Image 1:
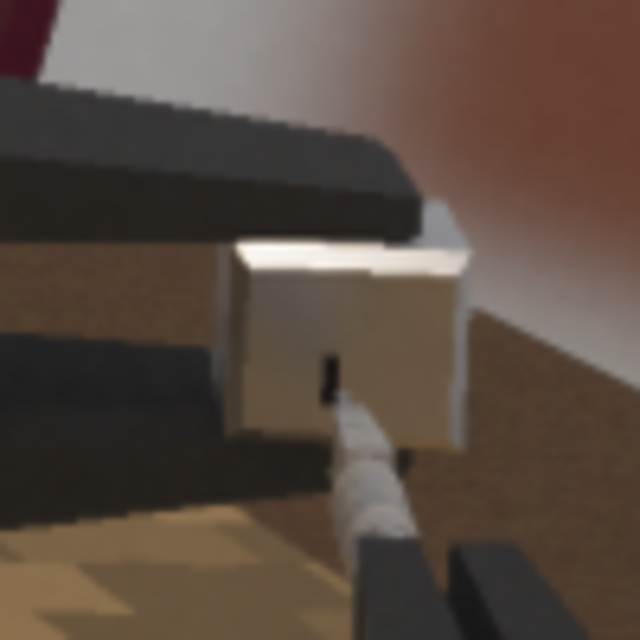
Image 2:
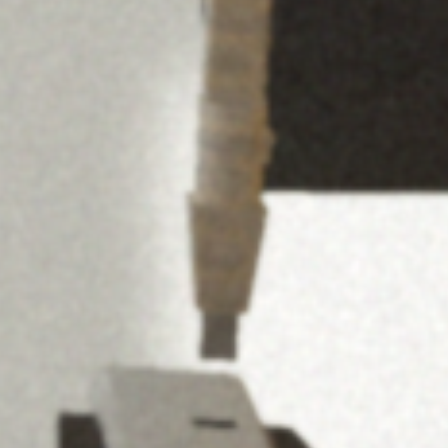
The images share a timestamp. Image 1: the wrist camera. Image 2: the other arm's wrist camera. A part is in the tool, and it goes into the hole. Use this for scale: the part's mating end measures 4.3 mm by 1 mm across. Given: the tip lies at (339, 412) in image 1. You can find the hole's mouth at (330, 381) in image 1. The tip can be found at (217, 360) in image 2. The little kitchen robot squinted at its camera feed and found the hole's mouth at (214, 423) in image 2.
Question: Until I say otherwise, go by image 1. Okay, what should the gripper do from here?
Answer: It's lined up and straight, so slide it straight in.
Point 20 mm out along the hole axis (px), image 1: (360, 482)
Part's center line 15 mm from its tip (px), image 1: (363, 491)
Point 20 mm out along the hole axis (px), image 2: (224, 235)
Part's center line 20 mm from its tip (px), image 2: (228, 173)
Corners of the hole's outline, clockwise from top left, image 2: (191, 419), (234, 421), (237, 428), (193, 425)
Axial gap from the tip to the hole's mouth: 6.7 mm
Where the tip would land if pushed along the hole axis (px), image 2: (214, 423)
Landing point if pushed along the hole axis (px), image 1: (330, 381)
